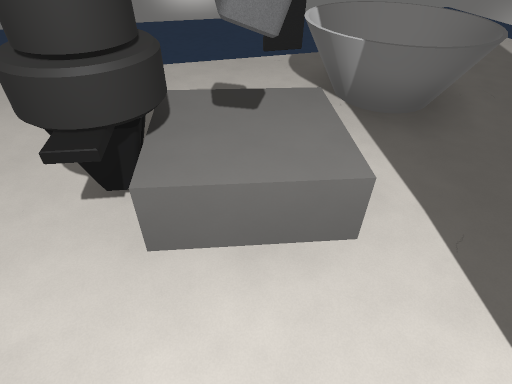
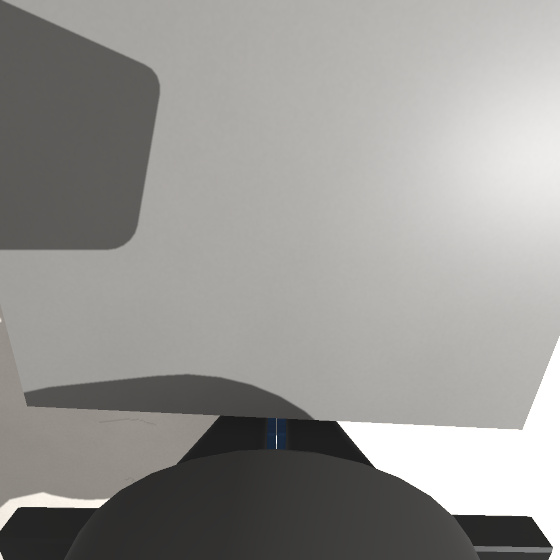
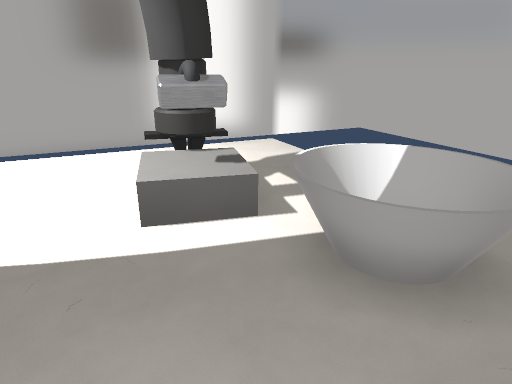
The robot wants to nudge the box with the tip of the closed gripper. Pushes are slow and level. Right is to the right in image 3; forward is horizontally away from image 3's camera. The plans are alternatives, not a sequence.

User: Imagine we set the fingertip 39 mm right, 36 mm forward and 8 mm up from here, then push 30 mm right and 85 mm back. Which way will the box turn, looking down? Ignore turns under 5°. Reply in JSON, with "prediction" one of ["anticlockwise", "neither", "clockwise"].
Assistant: {"prediction": "clockwise"}

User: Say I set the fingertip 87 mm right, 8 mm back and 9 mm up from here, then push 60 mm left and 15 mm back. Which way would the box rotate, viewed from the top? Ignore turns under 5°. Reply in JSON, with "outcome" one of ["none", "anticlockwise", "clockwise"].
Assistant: {"outcome": "anticlockwise"}

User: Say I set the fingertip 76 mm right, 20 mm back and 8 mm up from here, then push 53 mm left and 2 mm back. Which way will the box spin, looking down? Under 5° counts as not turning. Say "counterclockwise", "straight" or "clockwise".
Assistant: counterclockwise

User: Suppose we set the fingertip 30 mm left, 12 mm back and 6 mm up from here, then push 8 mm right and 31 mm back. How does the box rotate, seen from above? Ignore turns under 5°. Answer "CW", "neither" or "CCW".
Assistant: CCW

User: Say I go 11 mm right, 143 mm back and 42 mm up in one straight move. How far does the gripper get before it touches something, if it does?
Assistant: About 3 mm
